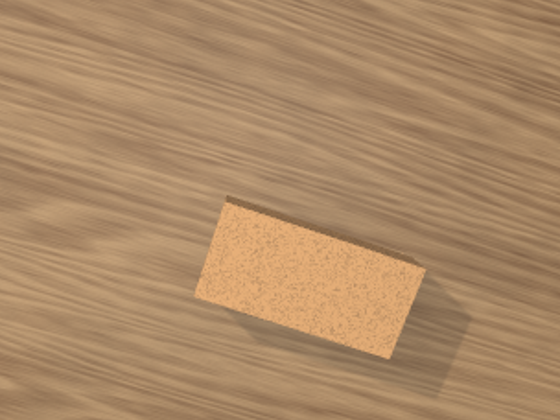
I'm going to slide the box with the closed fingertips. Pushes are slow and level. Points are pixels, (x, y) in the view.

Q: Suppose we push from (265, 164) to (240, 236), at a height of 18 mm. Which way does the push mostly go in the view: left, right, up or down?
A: down

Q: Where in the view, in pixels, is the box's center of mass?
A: (307, 276)

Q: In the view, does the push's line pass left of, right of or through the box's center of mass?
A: Left of it

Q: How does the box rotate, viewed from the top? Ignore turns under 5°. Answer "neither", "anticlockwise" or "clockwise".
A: anticlockwise
